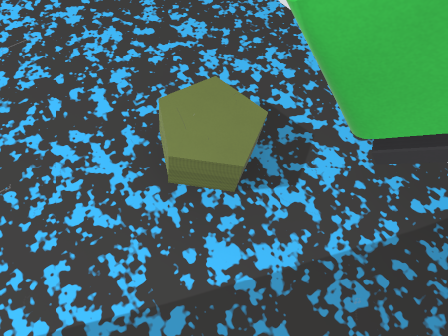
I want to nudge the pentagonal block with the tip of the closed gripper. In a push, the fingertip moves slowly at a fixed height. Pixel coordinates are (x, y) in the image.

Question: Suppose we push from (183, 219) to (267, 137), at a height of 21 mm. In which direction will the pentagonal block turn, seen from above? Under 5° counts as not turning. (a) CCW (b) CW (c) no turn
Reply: a
